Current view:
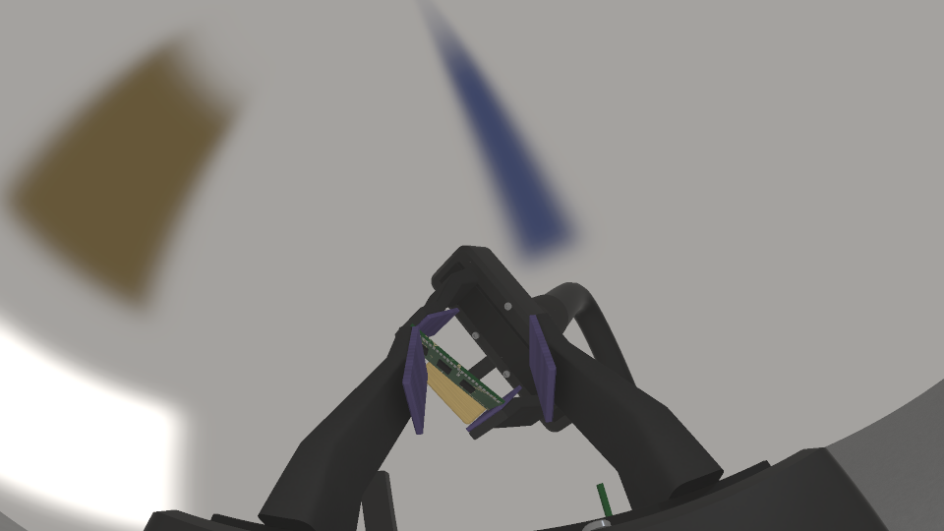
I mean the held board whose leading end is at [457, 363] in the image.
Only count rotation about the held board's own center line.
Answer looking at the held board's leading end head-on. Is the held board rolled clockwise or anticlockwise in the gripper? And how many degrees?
anticlockwise, 13°
